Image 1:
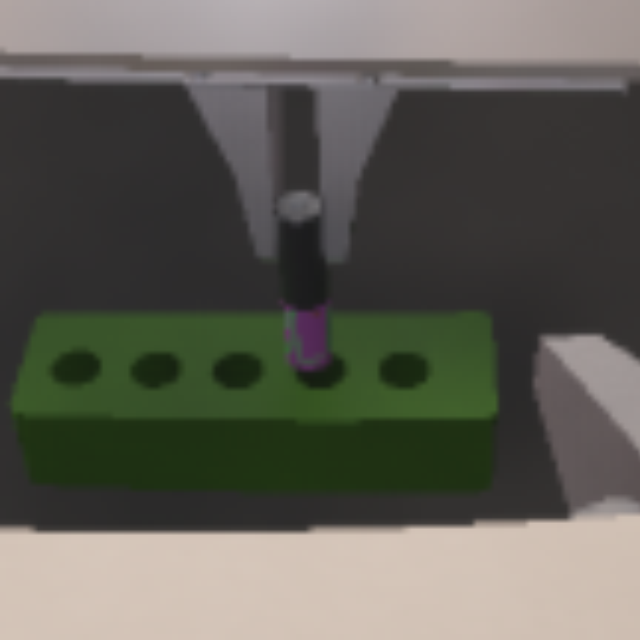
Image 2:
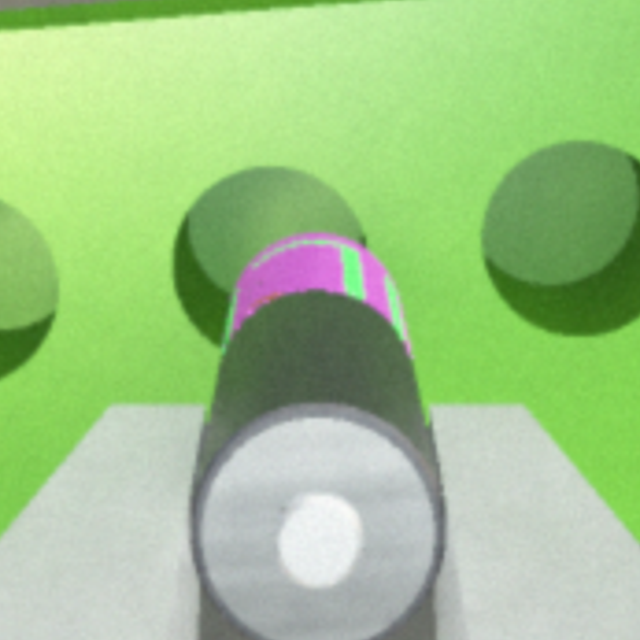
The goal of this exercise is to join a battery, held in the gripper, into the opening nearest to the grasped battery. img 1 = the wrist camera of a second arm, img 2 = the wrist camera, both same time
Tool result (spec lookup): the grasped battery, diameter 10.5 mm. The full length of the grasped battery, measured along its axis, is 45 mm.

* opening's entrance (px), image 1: (320, 370)
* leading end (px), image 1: (310, 355)
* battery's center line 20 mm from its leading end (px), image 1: (305, 290)
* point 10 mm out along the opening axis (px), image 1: (318, 339)
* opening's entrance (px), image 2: (270, 264)
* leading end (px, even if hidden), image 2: (315, 317)
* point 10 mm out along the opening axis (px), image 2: (266, 296)
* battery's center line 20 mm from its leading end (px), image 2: (316, 394)
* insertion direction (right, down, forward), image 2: [0.00, -0.02, 1.00]
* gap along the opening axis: 2.0 mm
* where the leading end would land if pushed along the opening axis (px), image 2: (315, 311)
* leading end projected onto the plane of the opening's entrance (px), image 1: (310, 361)

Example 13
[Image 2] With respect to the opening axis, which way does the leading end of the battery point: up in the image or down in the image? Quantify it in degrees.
1 degree down

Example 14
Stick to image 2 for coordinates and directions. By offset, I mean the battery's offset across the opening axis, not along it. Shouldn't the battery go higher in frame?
Yes

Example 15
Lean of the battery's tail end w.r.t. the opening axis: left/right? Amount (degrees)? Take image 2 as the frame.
0 degrees

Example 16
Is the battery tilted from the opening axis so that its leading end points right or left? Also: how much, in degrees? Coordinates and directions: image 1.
0 degrees
